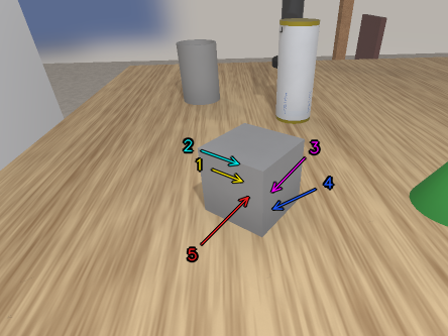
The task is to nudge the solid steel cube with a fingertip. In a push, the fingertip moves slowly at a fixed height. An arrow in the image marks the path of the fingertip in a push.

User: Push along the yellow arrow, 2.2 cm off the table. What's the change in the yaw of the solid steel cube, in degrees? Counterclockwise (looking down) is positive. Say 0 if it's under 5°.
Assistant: 0
